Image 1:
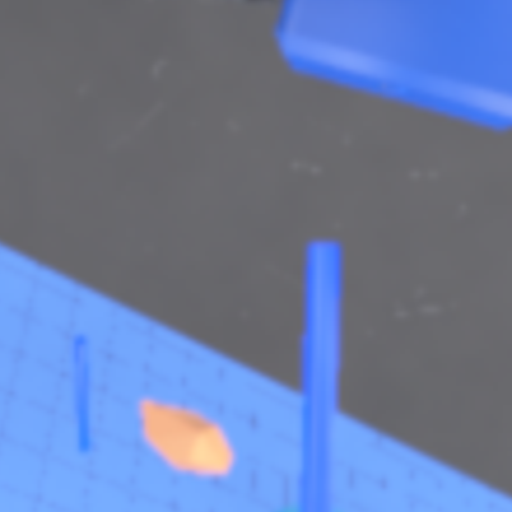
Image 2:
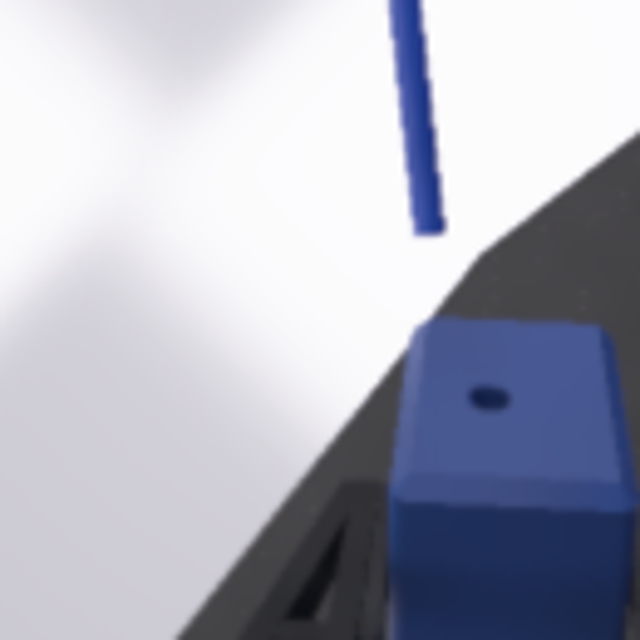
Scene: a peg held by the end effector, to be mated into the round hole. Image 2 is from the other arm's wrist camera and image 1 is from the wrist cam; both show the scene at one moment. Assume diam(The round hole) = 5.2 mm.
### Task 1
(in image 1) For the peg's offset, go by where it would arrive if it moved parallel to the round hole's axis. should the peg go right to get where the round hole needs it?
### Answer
yes
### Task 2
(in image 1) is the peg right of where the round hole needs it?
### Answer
no
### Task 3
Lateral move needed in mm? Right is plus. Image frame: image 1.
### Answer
2.7 mm
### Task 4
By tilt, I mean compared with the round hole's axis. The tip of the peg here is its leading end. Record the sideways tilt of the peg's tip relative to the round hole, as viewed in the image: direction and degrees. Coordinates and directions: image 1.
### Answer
Left, 14°
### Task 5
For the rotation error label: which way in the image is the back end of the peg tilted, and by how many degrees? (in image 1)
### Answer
Right, 14°
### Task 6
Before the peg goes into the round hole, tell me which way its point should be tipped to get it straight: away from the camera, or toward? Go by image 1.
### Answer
Toward
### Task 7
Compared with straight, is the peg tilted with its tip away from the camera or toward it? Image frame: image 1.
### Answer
It's tilted with its tip away from the camera.
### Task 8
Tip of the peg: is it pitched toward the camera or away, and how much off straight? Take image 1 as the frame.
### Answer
Away, 8°
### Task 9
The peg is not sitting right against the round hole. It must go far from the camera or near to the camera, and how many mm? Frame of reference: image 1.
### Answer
Far from the camera, by 7.6 mm.
